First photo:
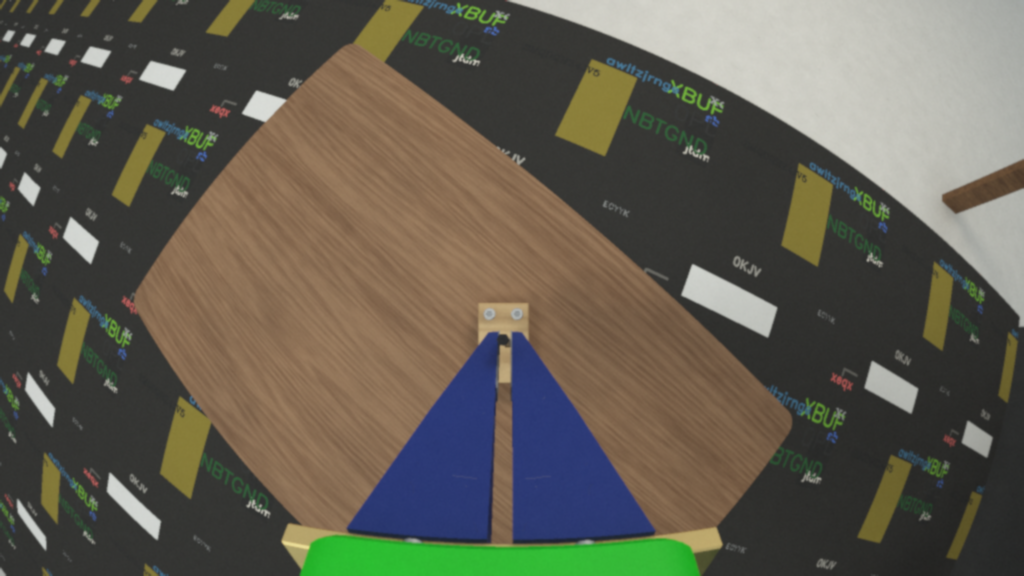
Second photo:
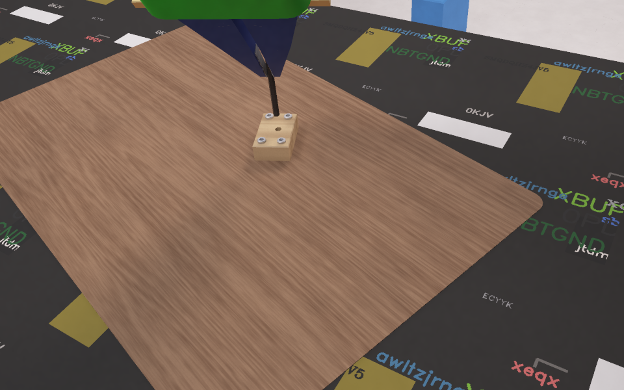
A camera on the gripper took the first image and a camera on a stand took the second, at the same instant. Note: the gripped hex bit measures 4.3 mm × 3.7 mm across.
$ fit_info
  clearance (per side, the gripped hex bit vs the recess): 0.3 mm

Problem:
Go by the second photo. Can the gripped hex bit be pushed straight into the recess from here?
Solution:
Yes. It's lined up and straight, so push it straight in.

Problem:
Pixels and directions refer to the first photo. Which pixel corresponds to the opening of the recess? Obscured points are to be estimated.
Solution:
(507, 342)

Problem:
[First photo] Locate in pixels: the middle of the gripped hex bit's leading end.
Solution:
(507, 342)

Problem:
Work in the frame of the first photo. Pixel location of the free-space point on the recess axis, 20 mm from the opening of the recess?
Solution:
(506, 342)

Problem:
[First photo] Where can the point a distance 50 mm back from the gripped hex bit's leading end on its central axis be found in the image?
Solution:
(504, 340)

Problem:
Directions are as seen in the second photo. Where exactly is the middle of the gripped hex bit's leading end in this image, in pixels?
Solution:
(276, 115)

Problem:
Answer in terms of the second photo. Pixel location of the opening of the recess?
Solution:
(278, 129)

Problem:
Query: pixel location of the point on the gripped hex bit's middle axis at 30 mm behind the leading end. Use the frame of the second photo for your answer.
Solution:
(270, 76)

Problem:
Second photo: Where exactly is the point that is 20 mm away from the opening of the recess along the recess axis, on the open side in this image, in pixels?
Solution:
(274, 104)

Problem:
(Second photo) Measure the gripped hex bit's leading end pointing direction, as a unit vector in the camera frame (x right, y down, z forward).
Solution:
[0.08, 0.75, 0.66]

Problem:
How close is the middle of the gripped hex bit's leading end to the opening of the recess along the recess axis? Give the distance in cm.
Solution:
1.1 cm

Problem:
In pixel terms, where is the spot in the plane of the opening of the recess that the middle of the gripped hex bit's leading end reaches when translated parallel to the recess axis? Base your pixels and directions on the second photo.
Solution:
(278, 128)

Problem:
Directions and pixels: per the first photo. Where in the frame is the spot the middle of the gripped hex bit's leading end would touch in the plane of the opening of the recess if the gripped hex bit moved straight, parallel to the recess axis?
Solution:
(507, 342)

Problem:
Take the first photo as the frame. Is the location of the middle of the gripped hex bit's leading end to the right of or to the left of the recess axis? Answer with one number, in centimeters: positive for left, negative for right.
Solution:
0.0
